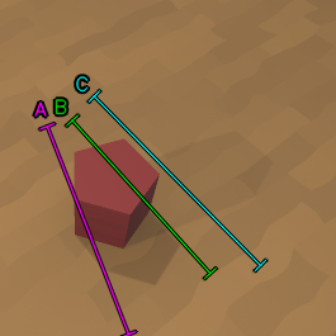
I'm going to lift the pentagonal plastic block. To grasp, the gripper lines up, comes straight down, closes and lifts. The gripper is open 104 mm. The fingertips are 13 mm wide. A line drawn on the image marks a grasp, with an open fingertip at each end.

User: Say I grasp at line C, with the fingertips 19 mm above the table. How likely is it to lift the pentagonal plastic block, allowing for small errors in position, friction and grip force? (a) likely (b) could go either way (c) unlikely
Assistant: c
